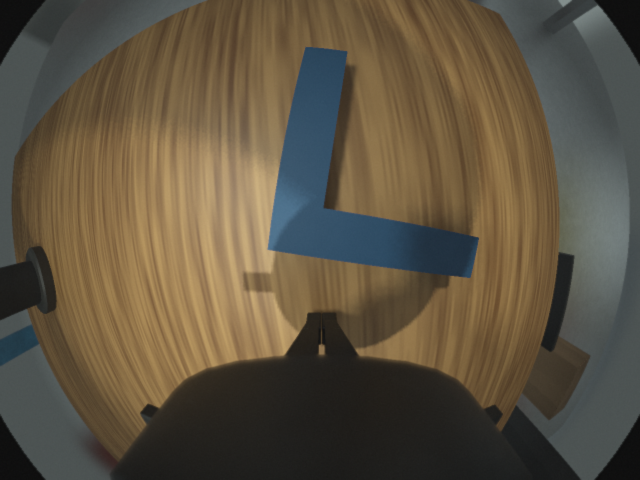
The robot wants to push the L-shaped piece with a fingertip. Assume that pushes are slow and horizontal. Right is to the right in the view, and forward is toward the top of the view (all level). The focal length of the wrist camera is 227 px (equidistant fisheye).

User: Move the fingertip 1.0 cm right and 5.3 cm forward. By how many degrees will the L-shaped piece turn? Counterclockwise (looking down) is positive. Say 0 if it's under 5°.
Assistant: 0
